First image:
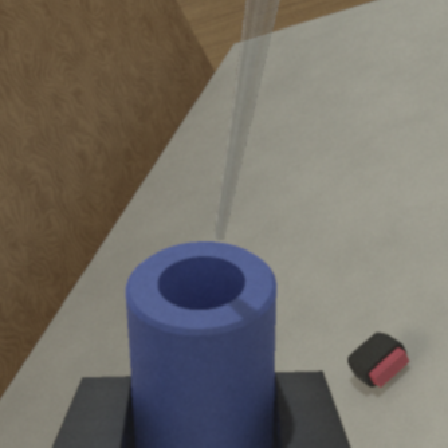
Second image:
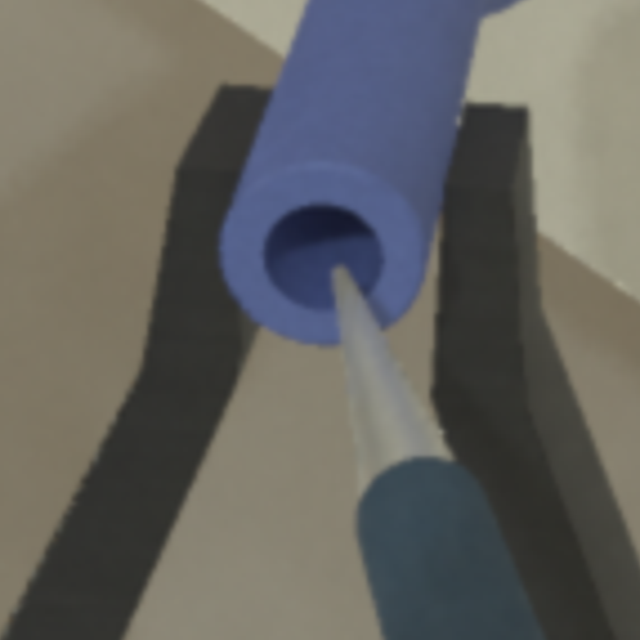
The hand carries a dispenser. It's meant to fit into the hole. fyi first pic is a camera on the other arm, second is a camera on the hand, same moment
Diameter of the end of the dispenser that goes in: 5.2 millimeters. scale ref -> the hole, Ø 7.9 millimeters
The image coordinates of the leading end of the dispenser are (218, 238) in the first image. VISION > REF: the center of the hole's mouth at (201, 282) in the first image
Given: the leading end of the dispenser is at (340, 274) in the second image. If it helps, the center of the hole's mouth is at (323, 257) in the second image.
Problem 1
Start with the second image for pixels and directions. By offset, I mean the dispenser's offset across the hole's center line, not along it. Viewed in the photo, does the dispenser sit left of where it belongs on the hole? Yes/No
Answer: No
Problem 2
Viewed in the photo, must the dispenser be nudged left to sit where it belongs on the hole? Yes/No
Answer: Yes
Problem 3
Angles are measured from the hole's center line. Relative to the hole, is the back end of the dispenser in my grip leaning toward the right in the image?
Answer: Yes
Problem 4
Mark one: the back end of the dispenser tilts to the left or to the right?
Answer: right
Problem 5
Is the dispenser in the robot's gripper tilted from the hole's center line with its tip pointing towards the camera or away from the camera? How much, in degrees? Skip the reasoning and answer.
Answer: Away, 16.6 degrees
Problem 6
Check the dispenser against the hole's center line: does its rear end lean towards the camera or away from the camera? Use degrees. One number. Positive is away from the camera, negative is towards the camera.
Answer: -16.6
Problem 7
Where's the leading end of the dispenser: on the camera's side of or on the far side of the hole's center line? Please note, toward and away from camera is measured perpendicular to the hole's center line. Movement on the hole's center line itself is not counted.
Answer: Camera's side
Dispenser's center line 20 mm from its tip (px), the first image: (260, 14)
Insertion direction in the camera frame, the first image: [-0.03, 0.89, 0.45]
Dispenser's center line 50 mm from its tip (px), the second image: (414, 496)
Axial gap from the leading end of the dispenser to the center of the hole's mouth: 4 mm
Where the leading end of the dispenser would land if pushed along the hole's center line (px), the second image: (348, 246)
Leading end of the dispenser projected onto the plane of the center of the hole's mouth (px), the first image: (219, 275)
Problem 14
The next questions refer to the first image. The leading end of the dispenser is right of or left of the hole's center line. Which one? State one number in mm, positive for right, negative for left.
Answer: 2
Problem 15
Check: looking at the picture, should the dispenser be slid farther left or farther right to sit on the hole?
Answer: Farther left
